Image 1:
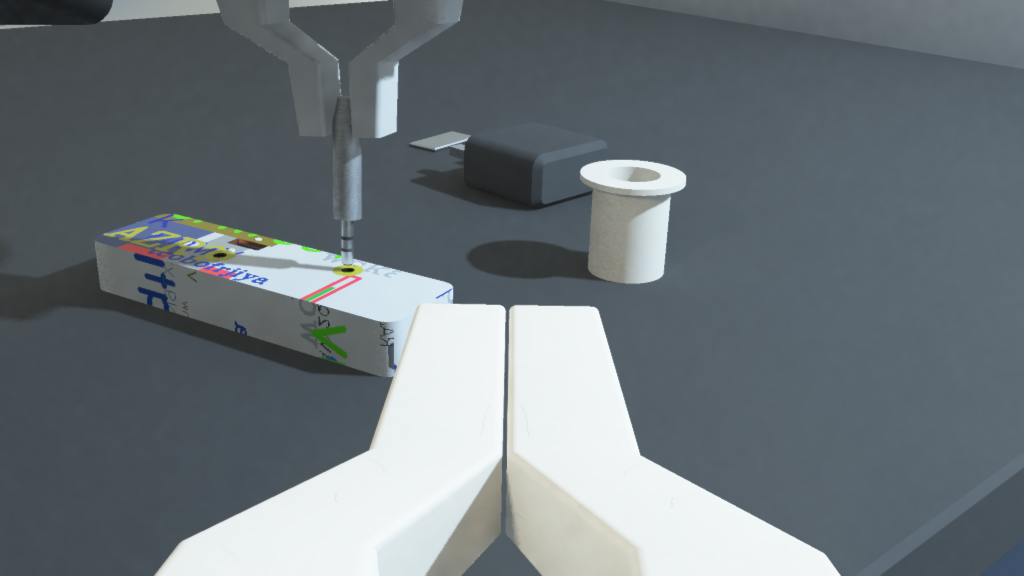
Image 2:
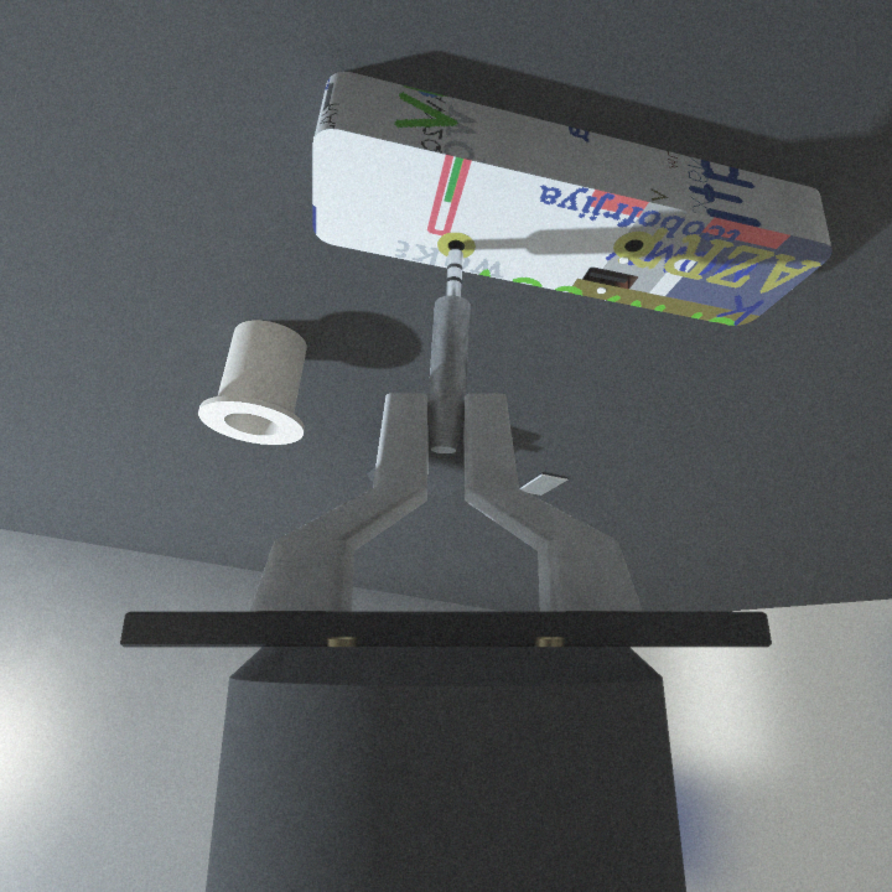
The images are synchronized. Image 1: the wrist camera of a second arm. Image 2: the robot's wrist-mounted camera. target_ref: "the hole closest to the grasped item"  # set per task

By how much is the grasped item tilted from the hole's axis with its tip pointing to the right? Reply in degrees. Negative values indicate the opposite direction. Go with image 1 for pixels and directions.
-1
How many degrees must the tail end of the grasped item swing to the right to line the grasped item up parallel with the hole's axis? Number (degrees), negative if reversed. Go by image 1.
-1
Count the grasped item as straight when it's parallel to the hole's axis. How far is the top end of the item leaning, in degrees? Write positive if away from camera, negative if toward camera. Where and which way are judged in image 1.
+5°
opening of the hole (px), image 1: [347, 270]
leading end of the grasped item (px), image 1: [347, 264]
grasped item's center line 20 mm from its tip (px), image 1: [347, 197]
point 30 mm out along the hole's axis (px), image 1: [345, 170]
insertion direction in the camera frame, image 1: [-0.03, 0.92, 0.38]
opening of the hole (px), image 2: [456, 245]
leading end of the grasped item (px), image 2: [455, 252]
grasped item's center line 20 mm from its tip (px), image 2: [451, 328]
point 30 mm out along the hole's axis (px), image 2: [446, 356]
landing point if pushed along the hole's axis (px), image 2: [456, 245]
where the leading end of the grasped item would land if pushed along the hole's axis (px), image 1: [347, 270]
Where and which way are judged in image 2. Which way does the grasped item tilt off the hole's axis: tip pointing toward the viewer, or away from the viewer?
toward
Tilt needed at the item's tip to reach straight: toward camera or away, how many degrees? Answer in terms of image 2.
Away, 5°
